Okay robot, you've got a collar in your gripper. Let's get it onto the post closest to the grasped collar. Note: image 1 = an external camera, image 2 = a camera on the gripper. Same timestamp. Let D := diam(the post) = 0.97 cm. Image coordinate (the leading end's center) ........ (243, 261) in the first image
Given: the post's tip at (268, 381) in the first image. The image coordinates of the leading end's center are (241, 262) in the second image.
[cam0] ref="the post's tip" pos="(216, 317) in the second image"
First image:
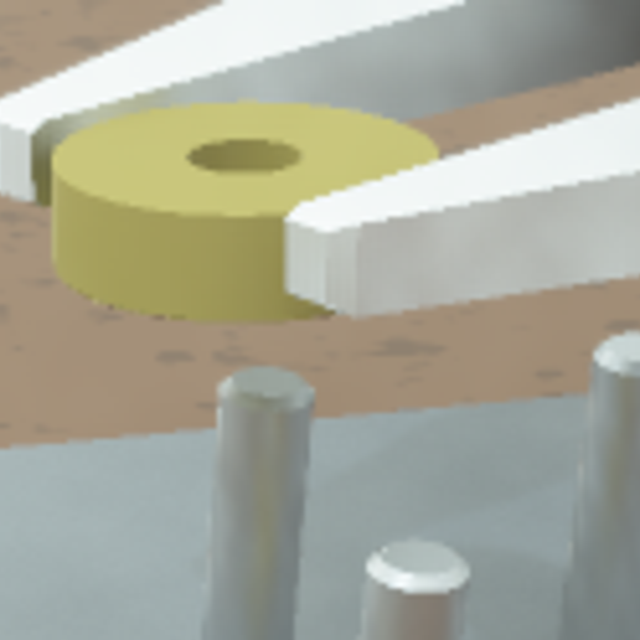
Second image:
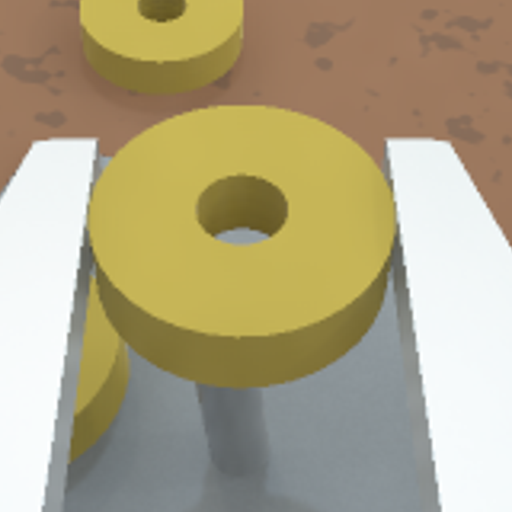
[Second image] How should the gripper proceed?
Swing the collar's rear end 5.2 degrees left, pivoting on its leading end. Move the collar 4.6 mm left. Then push it straight on.
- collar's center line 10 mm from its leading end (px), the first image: (244, 162)
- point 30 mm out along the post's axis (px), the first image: (291, 92)
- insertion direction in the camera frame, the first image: [-0.04, 0.82, 0.58]
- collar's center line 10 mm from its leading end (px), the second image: (241, 212)
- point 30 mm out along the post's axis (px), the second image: (189, 169)
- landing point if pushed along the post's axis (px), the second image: (249, 314)
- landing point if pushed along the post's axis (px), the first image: (235, 367)

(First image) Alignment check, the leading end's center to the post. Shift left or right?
right
